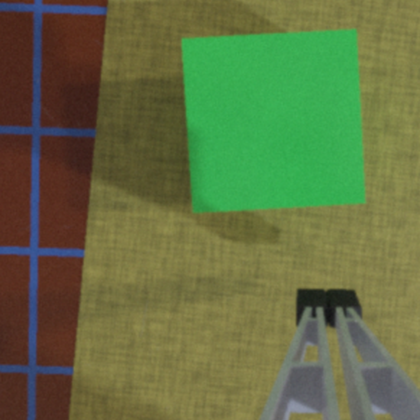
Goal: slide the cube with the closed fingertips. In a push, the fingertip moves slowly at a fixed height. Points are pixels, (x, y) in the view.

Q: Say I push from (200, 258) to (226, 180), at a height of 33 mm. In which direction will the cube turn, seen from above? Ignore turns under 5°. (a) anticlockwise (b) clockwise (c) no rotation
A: b
